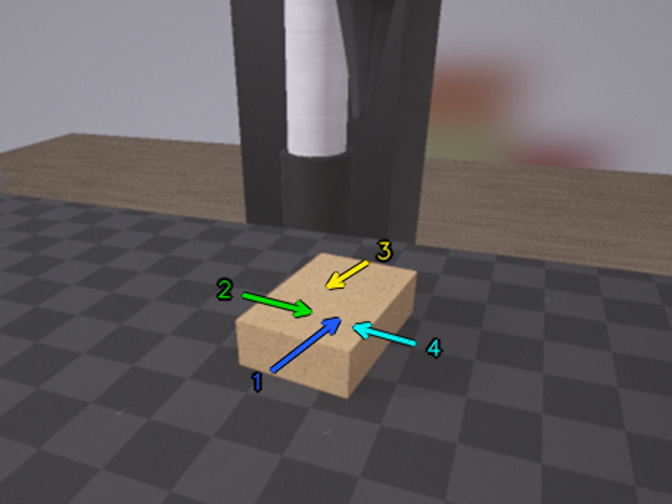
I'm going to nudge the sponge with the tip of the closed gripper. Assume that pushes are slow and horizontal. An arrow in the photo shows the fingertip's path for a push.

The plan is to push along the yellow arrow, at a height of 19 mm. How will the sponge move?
It slides, and turns counterclockwise by about 10° (seen from above).
